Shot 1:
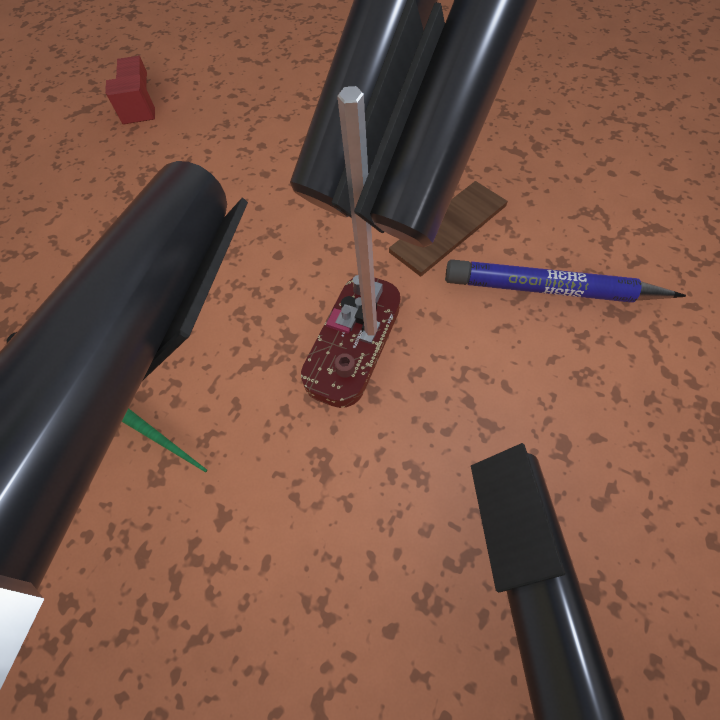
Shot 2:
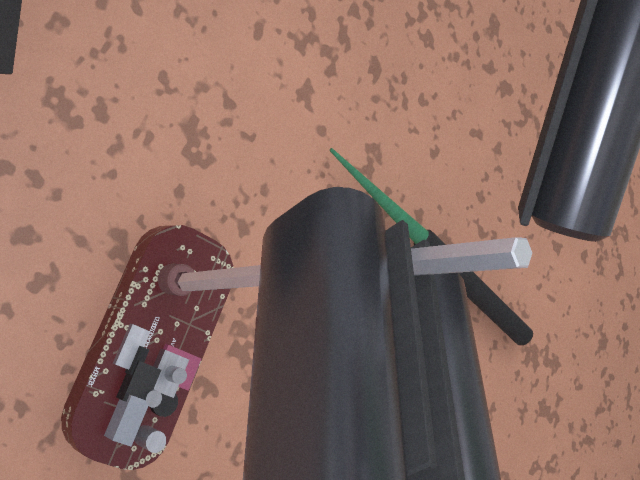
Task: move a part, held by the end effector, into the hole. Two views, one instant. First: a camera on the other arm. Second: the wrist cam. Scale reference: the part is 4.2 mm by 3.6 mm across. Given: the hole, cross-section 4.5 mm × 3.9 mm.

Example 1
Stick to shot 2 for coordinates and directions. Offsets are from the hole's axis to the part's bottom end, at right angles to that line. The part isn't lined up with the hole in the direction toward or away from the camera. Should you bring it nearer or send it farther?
Farther
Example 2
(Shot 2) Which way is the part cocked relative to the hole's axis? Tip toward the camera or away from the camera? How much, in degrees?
2 deg toward
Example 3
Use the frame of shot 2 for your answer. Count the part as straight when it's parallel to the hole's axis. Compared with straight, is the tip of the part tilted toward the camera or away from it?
The tip is tilted 2° toward the camera.
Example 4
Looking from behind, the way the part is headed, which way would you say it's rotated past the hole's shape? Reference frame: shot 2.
Clockwise.
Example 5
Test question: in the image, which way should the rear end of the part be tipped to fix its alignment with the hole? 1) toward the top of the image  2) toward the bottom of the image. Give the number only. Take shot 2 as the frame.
2
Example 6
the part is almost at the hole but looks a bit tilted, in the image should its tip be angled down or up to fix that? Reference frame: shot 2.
its tip should be angled up.
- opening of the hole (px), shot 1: (344, 361)
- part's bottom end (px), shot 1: (371, 330)
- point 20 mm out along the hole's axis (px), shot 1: (340, 334)
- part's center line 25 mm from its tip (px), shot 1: (367, 291)
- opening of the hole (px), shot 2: (182, 280)
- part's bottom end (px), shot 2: (186, 282)
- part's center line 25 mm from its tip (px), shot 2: (252, 276)
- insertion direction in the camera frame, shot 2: [-0.59, -0.01, 0.81]
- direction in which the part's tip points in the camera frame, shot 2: [-0.62, 0.08, 0.78]
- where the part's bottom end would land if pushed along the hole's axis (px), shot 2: (142, 278)
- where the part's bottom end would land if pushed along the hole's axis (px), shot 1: (371, 361)
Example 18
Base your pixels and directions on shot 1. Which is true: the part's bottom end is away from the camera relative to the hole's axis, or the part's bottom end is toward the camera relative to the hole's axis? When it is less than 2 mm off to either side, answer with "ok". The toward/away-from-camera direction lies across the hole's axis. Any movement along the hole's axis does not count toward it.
ok
